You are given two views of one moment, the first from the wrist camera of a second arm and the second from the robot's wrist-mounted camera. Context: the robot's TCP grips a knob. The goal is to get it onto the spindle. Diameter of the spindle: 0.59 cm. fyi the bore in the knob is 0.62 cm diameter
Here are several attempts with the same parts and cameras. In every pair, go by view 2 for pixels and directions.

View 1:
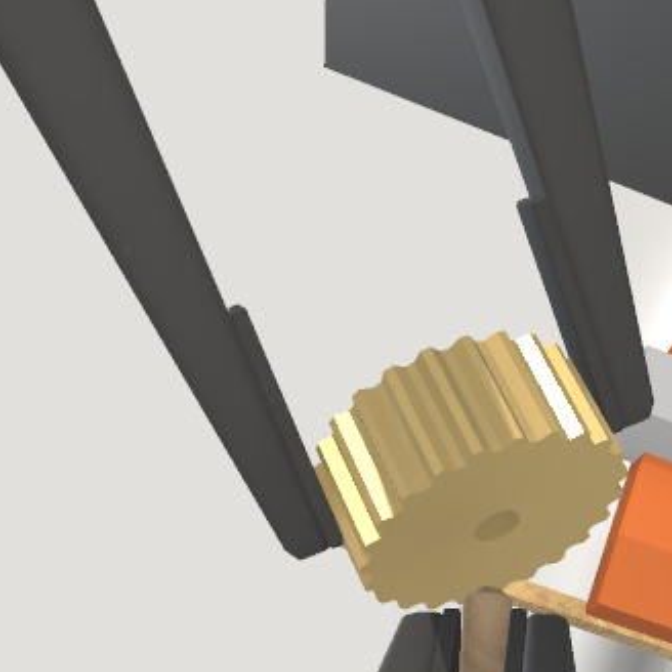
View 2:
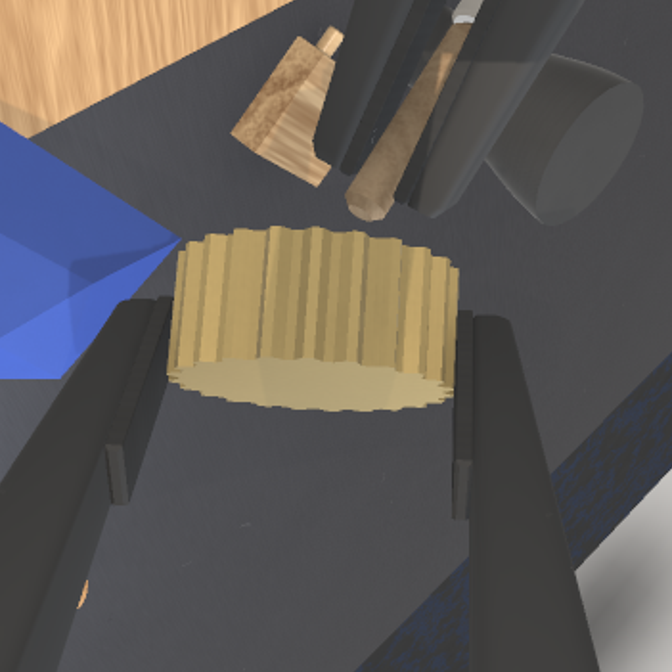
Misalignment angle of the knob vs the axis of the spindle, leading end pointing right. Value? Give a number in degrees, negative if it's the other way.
-27
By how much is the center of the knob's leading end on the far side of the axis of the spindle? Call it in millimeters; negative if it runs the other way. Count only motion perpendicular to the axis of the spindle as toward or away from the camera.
1.2
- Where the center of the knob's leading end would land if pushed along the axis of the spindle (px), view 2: (354, 213)
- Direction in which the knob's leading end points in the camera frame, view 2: [0.04, -0.97, 0.26]

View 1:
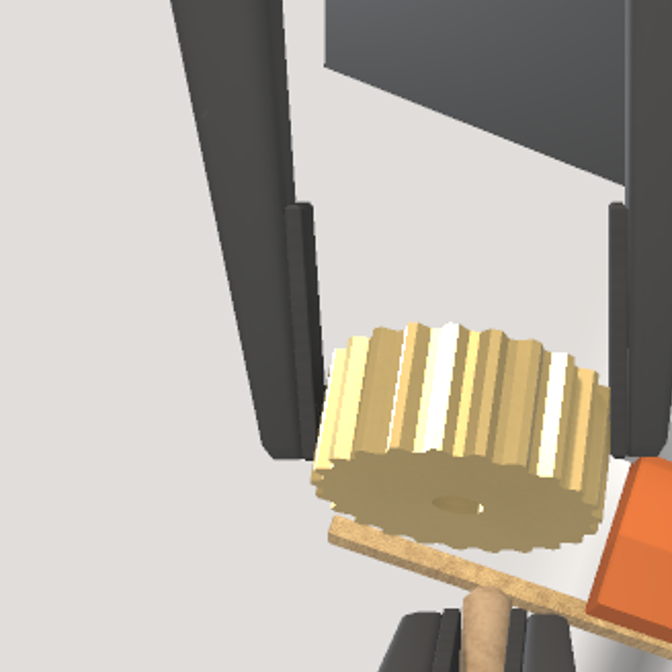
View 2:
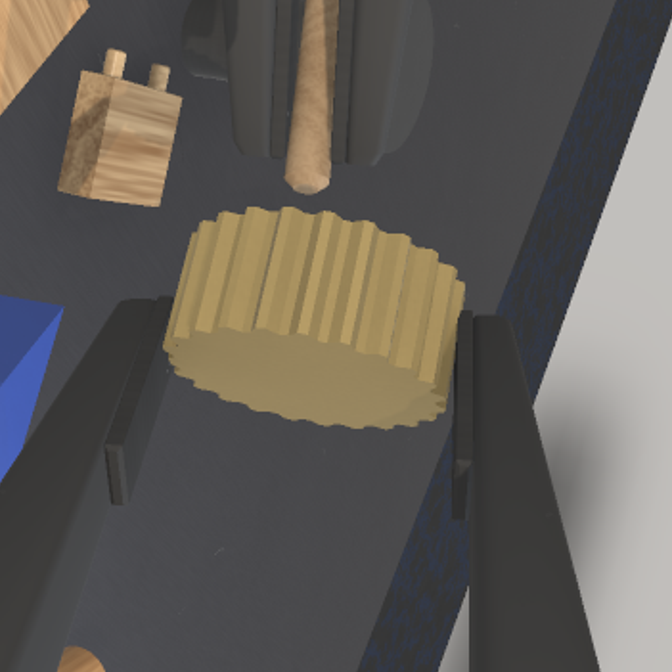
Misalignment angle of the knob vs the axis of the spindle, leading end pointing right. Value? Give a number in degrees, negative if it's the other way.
6
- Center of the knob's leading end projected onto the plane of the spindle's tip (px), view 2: (337, 191)
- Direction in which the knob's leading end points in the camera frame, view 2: [0.15, -0.91, 0.38]
